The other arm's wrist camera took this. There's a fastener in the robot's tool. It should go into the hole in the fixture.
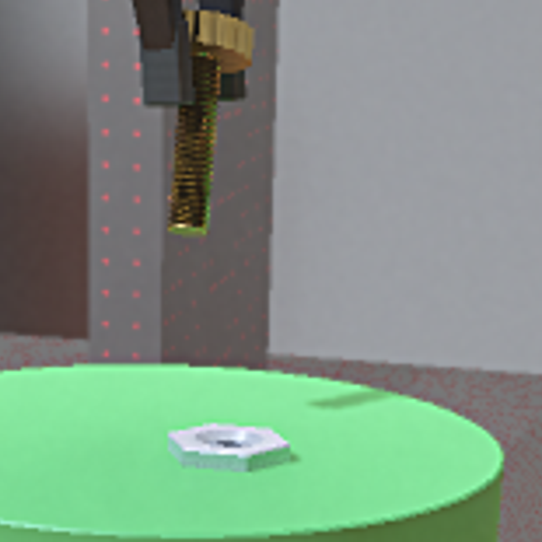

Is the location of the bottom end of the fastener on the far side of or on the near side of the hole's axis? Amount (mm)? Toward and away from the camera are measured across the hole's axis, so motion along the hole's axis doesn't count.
Hard to tell from this view: probably between 20.0 mm to the far side and 31.0 mm to the far side. A closer look or another angle would help.

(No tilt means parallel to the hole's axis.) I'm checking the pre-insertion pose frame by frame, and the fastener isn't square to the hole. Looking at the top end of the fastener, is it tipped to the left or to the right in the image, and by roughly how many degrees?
To the right, about 3.4°

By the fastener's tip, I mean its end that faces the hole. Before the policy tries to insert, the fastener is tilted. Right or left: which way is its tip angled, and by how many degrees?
Left, 3.4 degrees

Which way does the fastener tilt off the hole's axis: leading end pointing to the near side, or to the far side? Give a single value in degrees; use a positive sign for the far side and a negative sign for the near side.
-19.3

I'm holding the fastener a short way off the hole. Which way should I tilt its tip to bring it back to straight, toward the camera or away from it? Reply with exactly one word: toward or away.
away

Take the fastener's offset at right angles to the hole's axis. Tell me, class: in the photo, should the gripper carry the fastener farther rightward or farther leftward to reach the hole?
It should carry it farther rightward.

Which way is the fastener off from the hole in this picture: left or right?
left

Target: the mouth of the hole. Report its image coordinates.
(229, 438)

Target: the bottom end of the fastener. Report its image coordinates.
(188, 232)

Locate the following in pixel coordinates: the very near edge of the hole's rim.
(229, 444)

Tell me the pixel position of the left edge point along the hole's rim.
(203, 437)

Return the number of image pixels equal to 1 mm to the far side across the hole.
1.3

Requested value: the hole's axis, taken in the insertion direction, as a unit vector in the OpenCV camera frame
[-0.05, 0.94, 0.35]

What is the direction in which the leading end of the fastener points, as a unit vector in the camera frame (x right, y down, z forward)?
[-0.08, 1.00, 0.02]

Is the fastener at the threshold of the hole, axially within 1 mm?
no

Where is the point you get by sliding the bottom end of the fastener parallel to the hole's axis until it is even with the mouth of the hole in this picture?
(185, 405)

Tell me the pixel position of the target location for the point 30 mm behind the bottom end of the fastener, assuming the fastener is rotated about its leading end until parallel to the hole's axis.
(190, 67)

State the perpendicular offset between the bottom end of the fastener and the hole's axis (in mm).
26.5 mm

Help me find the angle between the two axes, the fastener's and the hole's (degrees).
19.5°
